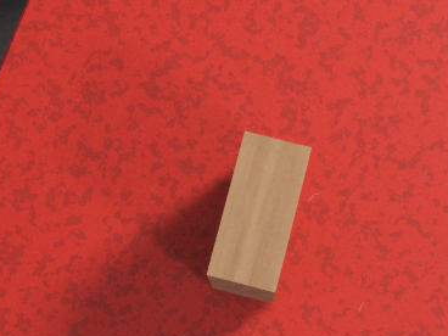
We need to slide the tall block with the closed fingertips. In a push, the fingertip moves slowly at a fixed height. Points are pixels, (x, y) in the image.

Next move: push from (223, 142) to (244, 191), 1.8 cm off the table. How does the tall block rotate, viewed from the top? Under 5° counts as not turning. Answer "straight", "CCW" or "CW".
CW
